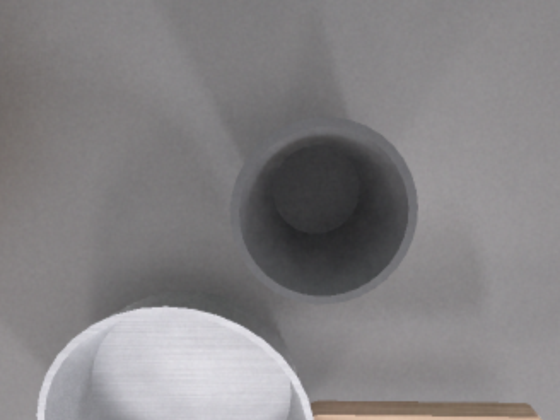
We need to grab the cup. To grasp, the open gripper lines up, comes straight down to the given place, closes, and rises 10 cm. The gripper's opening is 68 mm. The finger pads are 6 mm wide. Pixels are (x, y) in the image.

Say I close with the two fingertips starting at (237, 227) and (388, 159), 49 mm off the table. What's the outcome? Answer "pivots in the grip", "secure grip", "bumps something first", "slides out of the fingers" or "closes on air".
bumps something first
